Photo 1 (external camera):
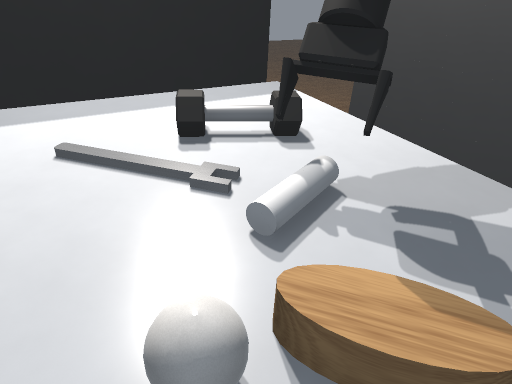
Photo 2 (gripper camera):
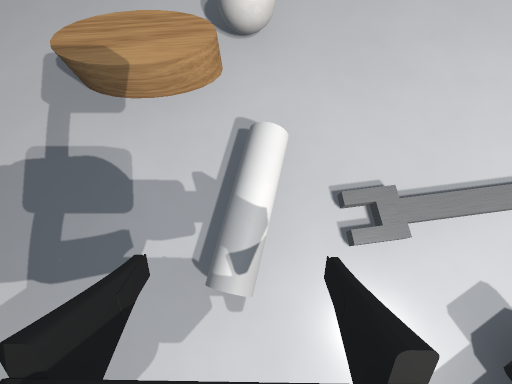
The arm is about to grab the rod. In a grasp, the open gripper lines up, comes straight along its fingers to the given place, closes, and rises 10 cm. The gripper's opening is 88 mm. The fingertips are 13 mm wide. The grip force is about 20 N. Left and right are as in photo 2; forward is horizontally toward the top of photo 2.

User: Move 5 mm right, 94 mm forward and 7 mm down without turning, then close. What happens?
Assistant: The fingers miss it, and close on air.

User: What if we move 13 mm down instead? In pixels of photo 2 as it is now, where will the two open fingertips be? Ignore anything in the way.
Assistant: (158, 265) and (319, 267)

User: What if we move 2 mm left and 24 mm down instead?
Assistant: (161, 265) and (310, 267)

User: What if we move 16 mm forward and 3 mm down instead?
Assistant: (154, 233) and (321, 235)

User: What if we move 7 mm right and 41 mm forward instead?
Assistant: (170, 187) and (331, 189)

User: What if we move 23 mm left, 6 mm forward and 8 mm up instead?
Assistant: (95, 250) and (280, 252)

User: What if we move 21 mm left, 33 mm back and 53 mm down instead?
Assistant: (143, 318) and (276, 320)

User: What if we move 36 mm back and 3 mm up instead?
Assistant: (134, 349) and (333, 352)
